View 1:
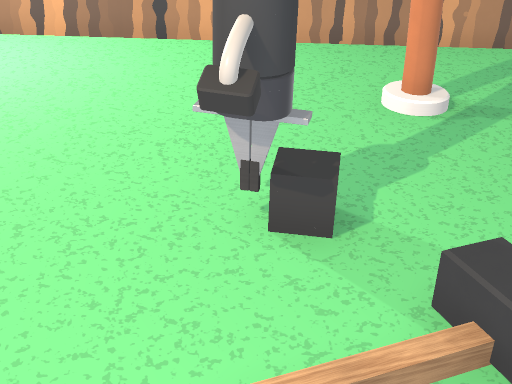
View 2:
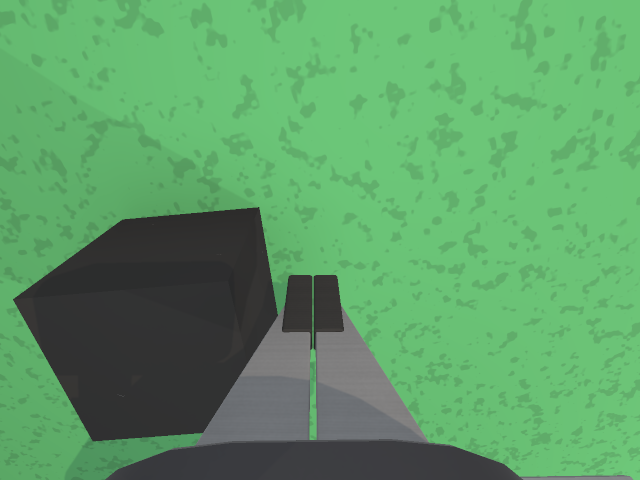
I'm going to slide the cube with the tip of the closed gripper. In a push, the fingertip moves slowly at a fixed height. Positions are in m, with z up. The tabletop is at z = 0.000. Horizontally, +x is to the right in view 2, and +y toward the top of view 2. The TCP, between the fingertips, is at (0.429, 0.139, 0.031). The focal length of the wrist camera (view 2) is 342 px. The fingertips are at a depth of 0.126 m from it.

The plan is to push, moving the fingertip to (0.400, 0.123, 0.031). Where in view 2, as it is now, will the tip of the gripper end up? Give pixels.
(236, 320)

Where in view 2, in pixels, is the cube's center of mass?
(184, 312)

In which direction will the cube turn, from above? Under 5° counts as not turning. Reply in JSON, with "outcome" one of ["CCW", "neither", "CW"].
{"outcome": "CW"}

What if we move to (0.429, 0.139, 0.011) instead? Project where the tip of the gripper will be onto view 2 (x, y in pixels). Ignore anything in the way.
(312, 258)

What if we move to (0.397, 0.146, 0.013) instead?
(233, 246)

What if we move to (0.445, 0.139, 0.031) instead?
(356, 283)

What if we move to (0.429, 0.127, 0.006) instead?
(313, 278)

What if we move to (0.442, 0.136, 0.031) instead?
(346, 289)

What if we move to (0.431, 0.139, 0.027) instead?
(316, 279)

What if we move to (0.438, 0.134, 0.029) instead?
(334, 292)
